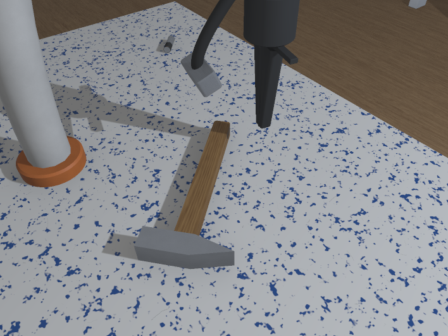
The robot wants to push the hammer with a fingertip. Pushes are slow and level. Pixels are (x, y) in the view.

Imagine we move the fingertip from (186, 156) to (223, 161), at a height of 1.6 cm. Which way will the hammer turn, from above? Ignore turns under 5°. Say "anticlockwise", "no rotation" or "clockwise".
clockwise
